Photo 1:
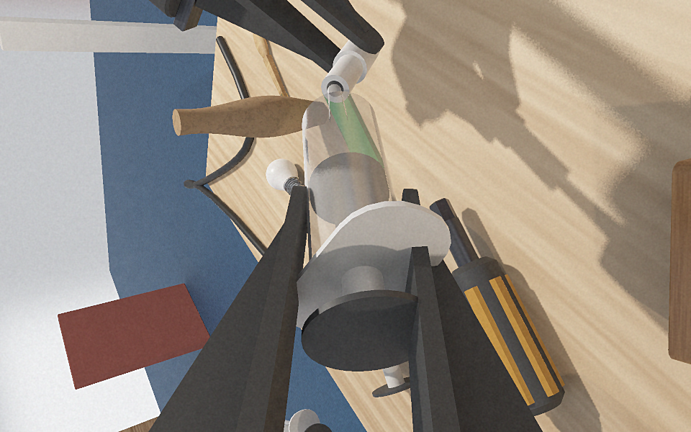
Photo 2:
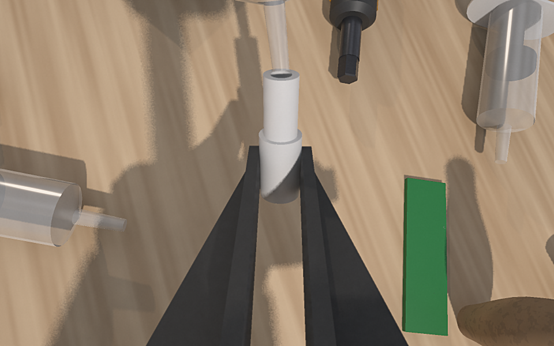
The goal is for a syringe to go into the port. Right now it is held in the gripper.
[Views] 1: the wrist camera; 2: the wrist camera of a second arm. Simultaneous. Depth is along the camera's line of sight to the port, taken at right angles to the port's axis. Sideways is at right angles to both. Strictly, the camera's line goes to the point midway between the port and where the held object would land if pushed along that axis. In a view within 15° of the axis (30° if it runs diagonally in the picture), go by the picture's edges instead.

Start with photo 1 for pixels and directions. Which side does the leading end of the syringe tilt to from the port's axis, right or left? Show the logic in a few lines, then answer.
Leading end at (334, 90)
50 mm back along its center line: (348, 185)
If it were straight, that would be at (279, 169)
The difference has a component of 65.5 px right
At about 3.71 px/mm, that's 65.5 / 3.71 = 17.7 mm
Its rear end leans asin(17.7 / 50) = 21° that way, so its leading end points left
Answer: Left
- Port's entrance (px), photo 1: (335, 89)
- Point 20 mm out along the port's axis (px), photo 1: (316, 115)
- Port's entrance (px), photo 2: (281, 74)
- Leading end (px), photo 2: (281, 71)
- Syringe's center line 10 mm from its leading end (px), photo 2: (277, 33)
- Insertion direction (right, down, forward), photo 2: [-0.01, 0.84, 0.55]
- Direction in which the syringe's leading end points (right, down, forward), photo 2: [0.11, 0.97, 0.21]
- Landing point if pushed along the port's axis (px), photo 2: (281, 74)
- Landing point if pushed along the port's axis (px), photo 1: (335, 89)
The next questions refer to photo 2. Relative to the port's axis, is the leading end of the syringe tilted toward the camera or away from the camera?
Toward
